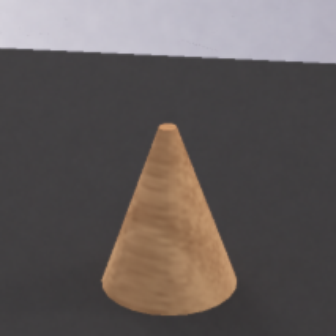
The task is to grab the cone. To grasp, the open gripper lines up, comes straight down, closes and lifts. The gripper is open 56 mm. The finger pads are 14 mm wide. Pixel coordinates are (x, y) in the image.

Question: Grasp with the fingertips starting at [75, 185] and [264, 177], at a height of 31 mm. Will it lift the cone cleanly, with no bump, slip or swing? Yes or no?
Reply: Yes
